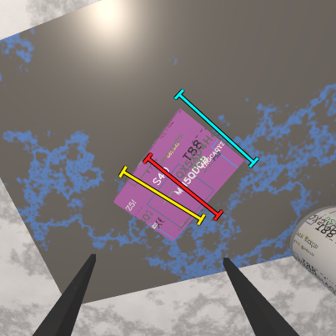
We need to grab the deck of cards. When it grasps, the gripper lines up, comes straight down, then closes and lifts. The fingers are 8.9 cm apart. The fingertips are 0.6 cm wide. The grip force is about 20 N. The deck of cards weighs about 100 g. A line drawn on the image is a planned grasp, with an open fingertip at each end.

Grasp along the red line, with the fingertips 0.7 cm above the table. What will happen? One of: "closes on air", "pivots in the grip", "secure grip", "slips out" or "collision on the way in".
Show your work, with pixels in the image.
Open fingertips: (147, 158) and (218, 215)
Way in: a finger hits the deck of cards at (146, 162).
Answer: collision on the way in
